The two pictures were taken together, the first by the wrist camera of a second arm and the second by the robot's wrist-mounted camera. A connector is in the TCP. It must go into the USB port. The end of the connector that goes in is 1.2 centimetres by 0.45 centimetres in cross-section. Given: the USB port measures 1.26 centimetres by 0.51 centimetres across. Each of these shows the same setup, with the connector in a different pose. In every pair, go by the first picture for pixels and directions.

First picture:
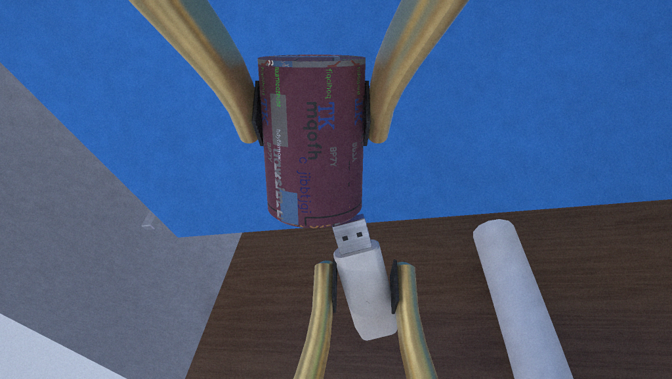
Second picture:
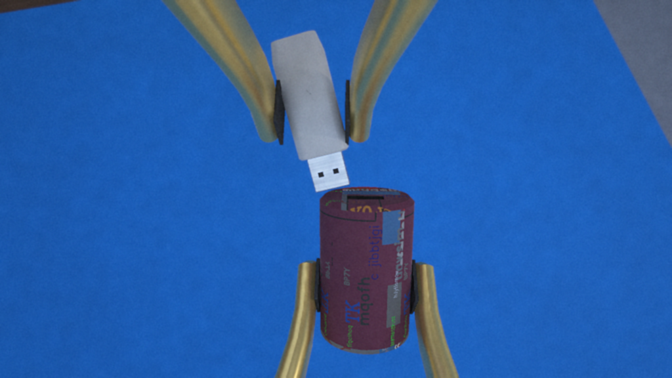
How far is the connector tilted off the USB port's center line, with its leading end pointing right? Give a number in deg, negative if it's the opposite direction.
-15
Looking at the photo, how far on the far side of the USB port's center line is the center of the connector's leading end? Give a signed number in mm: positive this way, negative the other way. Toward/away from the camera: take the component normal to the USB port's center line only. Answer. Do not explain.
+1

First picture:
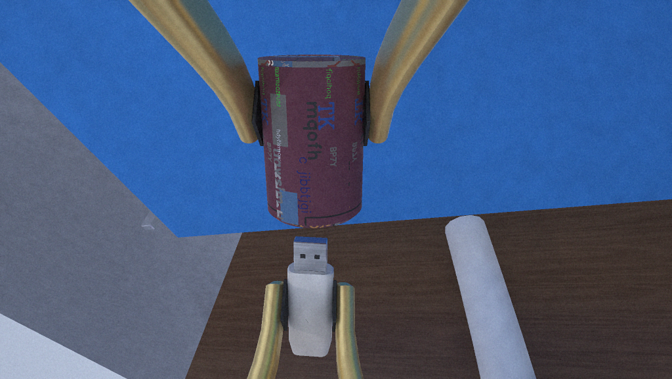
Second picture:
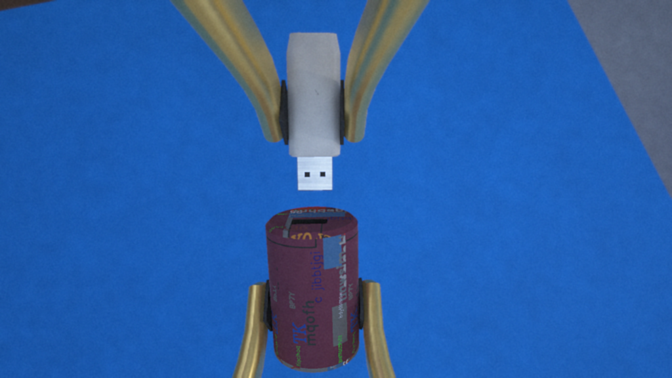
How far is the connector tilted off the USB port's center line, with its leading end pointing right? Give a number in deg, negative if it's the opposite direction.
+1
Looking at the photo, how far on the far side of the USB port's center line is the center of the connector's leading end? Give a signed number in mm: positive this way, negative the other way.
+2

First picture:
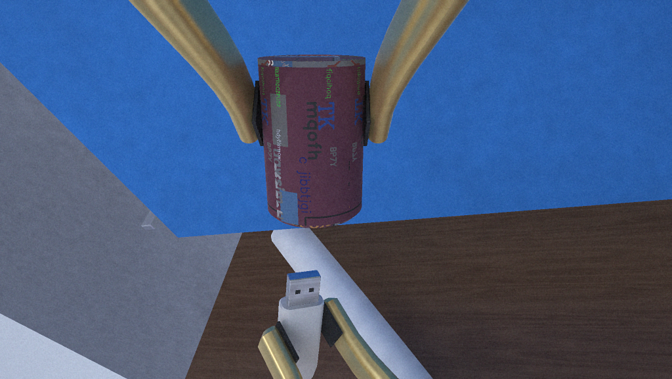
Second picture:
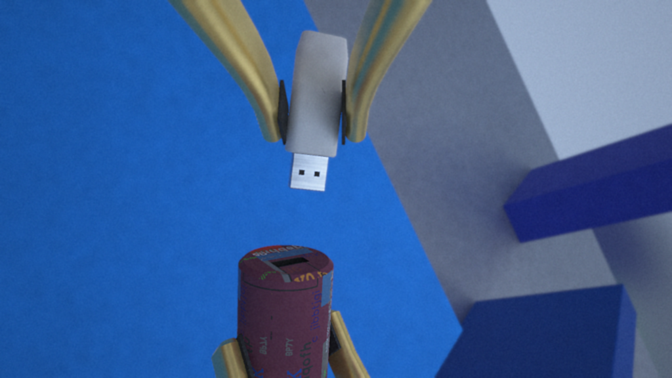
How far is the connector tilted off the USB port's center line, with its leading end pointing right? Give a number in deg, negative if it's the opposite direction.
+6
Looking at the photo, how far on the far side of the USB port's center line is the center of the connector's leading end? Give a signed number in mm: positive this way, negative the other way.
+1
